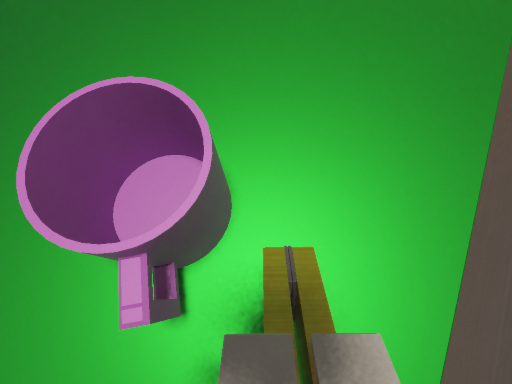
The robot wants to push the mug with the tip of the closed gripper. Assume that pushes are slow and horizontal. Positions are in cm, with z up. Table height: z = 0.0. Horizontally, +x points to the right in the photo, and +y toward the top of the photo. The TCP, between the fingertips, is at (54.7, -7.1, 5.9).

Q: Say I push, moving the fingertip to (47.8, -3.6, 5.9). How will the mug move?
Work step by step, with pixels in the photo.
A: The push goes from (287, 264) to (139, 188).
In the photo, it goes mostly left.
The center of mass is at (154, 200). Projected to the push's height, it's at (134, 183).
The push's line passes through the center of mass.
Pushing left, through the center of mass, slides it with almost no turn.
Answer: It slides along with almost no turn.
